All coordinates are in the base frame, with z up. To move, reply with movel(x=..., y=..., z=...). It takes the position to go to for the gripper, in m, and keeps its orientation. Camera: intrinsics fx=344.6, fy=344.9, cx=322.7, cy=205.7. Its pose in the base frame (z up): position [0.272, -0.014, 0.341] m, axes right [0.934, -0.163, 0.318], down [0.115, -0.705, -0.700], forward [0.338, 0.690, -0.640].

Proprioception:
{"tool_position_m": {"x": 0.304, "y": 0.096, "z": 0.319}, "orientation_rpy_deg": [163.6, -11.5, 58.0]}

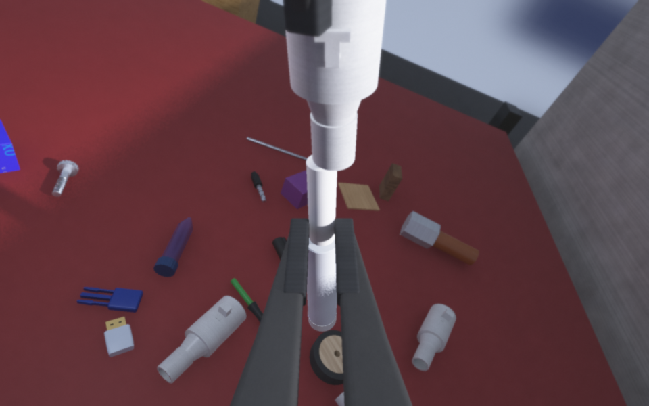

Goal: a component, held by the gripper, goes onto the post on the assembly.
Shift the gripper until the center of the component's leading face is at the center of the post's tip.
movel(x=0.300, y=0.097, z=0.317)
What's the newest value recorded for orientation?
[163.6, -11.5, 58.0]
